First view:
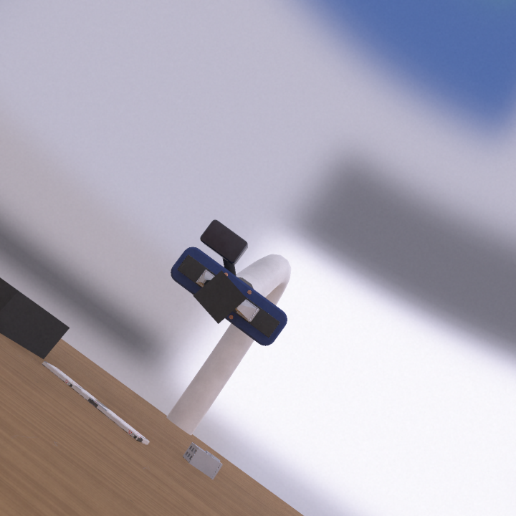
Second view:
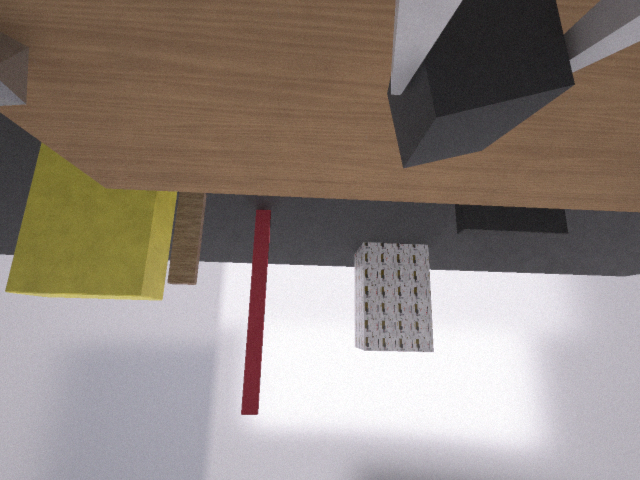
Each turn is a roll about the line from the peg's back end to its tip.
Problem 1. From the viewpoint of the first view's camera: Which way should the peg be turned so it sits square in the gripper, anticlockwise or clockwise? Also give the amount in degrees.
12° anticlockwise

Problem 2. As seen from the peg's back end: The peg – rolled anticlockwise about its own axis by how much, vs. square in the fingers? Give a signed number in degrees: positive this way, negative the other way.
12
